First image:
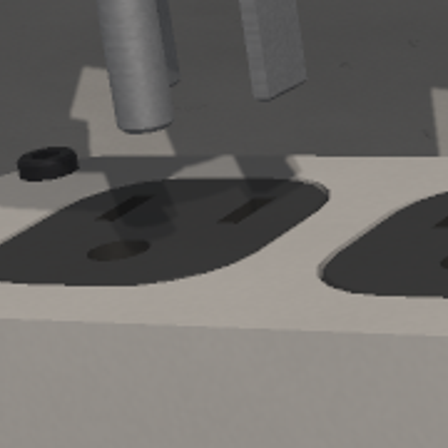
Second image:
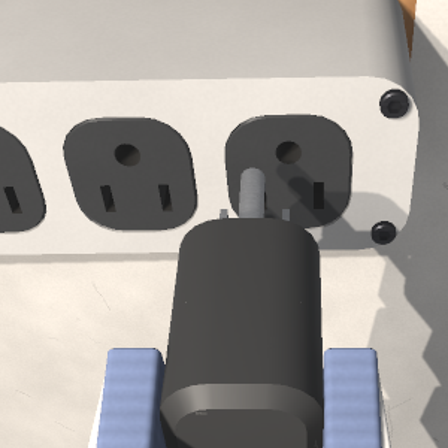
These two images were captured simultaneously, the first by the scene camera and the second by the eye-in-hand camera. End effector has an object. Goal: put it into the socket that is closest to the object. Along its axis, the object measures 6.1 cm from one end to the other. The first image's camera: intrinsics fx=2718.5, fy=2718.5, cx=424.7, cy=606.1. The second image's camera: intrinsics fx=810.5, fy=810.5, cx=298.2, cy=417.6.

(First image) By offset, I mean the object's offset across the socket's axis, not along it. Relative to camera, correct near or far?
Far
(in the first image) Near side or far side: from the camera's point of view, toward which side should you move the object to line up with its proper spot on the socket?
Far side
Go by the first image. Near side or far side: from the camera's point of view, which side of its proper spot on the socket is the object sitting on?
Near side
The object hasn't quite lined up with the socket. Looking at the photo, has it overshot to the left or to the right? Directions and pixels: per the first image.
It has overshot to the right.
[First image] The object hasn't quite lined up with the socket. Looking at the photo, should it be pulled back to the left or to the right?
It should be pulled back to the left.
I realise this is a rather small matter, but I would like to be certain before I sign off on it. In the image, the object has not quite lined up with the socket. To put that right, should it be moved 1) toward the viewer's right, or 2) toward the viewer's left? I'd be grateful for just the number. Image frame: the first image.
2
